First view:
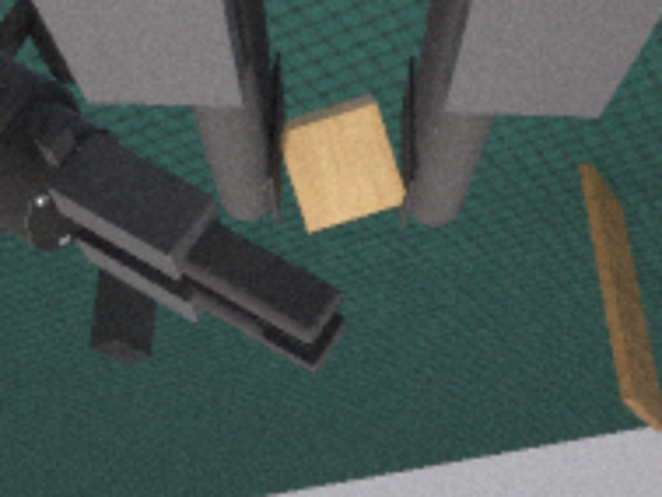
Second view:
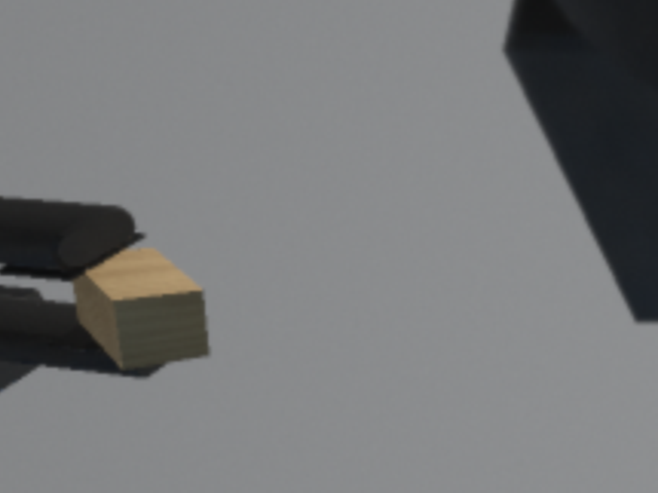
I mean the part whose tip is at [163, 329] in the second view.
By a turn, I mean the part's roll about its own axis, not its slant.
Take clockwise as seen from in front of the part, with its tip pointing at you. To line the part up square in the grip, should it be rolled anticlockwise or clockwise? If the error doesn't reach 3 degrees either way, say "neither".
anticlockwise

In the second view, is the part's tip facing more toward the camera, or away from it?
toward
